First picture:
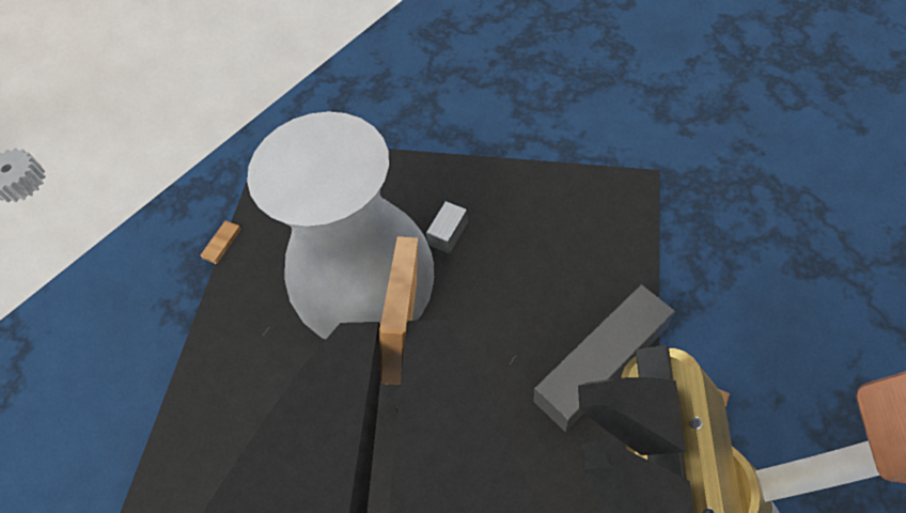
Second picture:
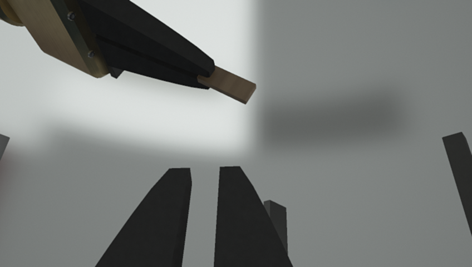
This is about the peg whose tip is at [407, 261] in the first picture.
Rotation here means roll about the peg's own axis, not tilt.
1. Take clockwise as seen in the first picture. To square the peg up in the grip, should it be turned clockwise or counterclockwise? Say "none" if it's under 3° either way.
counterclockwise
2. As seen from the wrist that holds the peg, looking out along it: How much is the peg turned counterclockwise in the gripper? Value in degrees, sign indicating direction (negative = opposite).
-5
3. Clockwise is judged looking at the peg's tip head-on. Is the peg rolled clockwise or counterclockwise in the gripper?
counterclockwise
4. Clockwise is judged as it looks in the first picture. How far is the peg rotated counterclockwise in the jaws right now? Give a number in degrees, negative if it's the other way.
-5
